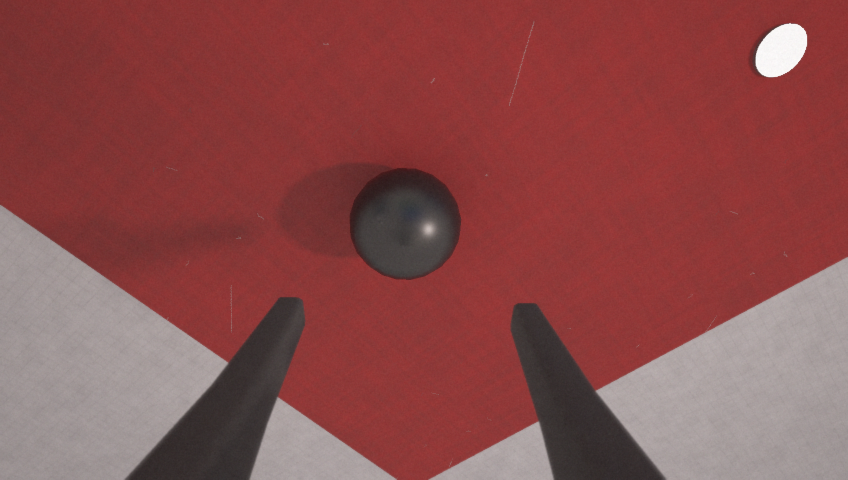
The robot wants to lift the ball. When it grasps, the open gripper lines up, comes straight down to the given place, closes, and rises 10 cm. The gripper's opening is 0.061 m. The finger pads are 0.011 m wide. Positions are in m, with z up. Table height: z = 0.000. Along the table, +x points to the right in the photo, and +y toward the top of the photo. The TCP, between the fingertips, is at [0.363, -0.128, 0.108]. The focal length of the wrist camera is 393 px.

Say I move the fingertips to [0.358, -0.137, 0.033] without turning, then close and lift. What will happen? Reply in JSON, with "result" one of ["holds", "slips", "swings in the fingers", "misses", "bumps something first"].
{"result": "holds"}

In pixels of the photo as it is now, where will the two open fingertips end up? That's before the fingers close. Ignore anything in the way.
[338, 228] and [467, 231]

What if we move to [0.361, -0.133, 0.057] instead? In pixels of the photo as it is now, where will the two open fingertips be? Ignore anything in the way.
[333, 243] and [480, 247]

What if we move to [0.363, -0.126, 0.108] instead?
[303, 304] and [512, 309]

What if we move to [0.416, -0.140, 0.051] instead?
[465, 250] and [603, 254]

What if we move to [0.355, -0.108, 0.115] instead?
[256, 262] and [498, 269]
